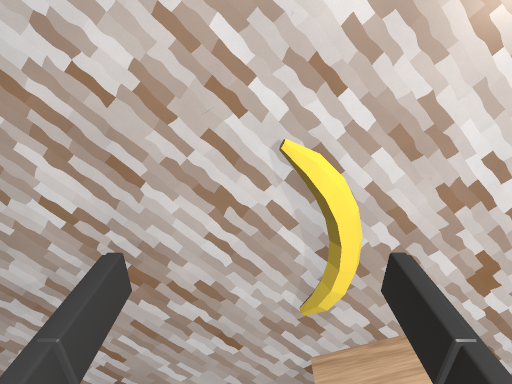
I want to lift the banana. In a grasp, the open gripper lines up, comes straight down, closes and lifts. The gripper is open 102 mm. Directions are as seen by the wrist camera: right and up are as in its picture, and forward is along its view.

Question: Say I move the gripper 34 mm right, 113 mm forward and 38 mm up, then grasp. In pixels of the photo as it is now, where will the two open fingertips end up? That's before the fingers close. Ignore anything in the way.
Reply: [235, 185] and [360, 185]

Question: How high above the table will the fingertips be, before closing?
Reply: 3 mm

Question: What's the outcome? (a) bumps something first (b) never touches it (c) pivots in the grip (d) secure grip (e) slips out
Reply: d
